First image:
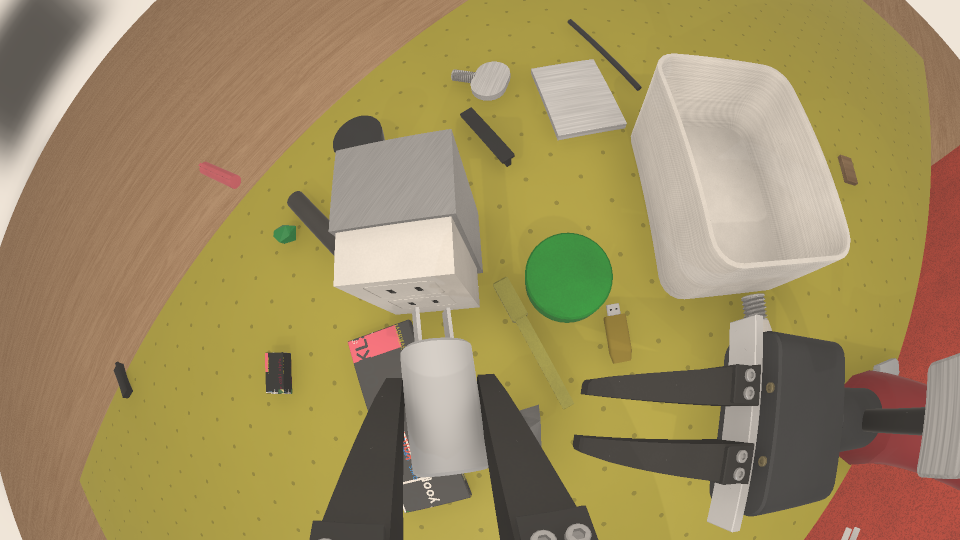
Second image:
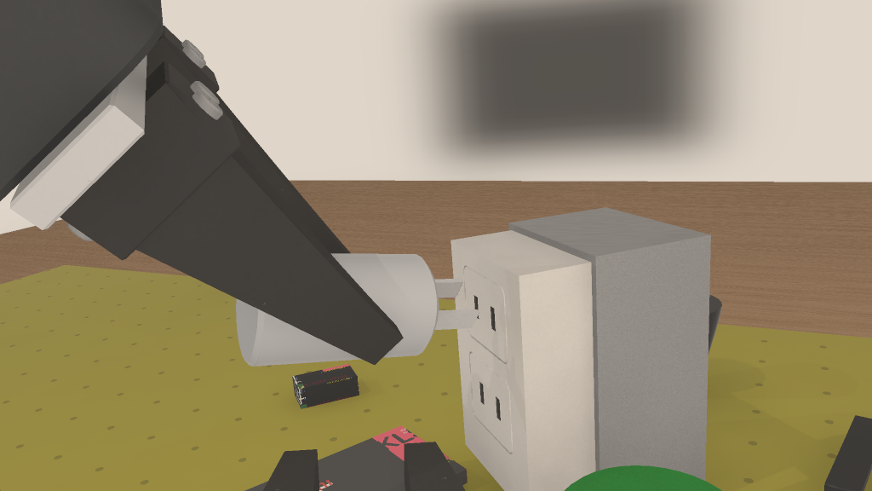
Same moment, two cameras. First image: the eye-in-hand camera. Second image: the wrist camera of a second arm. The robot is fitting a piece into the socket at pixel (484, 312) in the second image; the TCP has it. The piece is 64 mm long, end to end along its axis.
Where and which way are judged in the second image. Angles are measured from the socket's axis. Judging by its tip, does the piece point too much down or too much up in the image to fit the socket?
down
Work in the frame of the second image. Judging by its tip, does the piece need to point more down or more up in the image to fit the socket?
up
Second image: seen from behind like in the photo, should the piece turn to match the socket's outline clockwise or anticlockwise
anticlockwise
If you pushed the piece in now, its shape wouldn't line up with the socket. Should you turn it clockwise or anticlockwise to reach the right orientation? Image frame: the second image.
Turn it anticlockwise.
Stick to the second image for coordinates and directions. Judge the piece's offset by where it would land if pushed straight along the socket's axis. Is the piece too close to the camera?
Yes.
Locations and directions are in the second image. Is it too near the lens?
Yes
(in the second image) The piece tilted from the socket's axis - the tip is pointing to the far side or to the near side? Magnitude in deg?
Far side, 9 deg
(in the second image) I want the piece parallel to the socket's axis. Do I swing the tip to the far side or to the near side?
Near side
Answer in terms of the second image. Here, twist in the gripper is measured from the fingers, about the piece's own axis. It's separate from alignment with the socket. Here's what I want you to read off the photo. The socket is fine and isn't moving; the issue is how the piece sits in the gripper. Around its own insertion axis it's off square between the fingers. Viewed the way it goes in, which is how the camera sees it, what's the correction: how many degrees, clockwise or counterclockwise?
16 degrees counterclockwise
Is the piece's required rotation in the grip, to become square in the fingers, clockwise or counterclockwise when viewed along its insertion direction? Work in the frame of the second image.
Counterclockwise
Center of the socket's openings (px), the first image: [405, 290]
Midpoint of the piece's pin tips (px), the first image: [430, 309]
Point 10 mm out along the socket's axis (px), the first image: [405, 312]
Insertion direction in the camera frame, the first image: [-0.08, -0.96, 0.27]
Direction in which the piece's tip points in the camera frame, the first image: [-0.15, -0.88, 0.45]
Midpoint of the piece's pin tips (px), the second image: [467, 303]
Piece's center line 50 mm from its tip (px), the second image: [301, 307]
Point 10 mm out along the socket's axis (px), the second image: [455, 318]
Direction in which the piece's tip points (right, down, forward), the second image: [0.89, 0.01, 0.46]
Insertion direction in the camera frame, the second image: [0.93, -0.15, 0.33]
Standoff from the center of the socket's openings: 11.1 mm
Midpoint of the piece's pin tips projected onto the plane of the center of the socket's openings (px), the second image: [501, 296]
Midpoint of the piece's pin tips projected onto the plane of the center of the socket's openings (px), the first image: [429, 282]
